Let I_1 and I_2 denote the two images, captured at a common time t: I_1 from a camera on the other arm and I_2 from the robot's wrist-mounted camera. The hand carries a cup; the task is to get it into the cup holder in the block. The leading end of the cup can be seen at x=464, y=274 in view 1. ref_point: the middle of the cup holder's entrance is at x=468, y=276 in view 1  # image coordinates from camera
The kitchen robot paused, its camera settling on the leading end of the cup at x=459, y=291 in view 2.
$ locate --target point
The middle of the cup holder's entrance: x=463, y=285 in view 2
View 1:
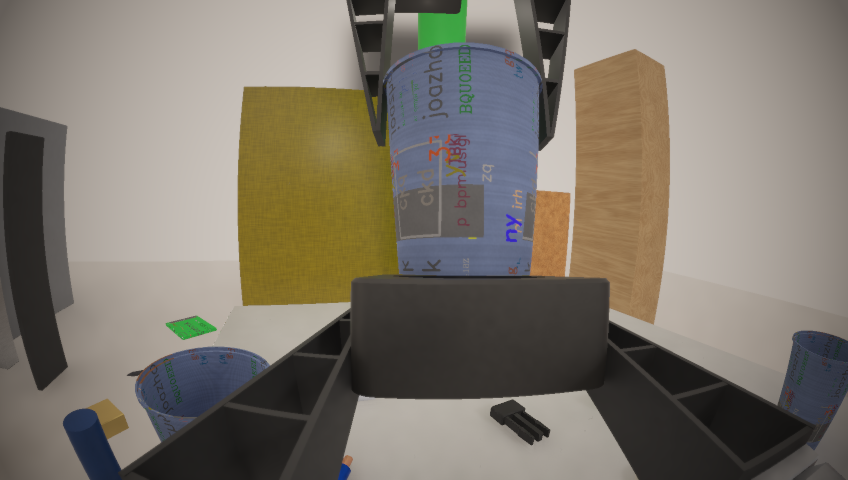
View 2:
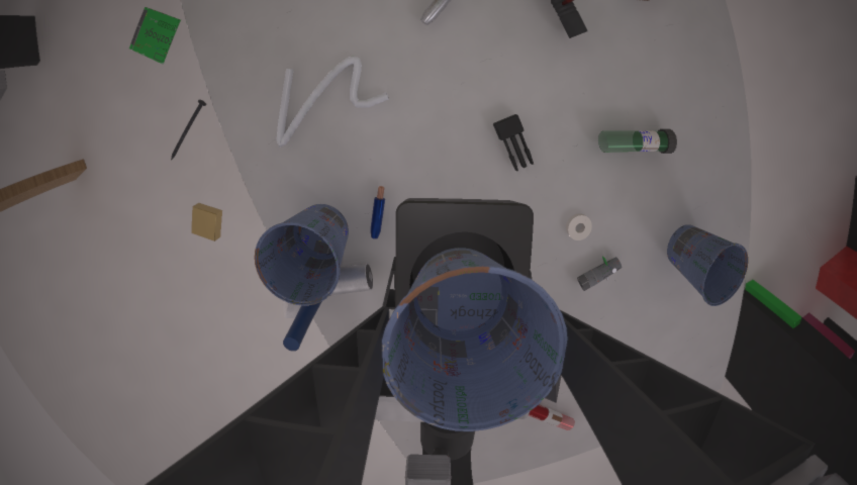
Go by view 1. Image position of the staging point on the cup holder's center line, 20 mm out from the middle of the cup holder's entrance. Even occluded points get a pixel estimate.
x=469, y=226
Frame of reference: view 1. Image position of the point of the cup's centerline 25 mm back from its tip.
x=464, y=210
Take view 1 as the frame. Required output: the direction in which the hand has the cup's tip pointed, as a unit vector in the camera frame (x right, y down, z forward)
[-0.01, 1.00, -0.09]
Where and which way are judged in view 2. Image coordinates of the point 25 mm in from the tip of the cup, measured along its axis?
x=463, y=306
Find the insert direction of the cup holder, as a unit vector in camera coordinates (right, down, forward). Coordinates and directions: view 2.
[0.00, -0.18, 0.98]
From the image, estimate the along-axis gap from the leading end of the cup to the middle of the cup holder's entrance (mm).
0.9 mm
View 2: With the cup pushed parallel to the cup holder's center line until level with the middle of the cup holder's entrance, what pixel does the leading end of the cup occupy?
x=459, y=291
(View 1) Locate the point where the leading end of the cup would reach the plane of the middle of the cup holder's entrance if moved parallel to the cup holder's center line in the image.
x=464, y=276
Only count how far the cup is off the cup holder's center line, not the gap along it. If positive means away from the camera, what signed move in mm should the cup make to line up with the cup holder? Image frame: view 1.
+3.8 mm
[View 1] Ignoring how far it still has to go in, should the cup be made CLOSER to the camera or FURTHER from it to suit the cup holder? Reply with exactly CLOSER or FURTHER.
FURTHER
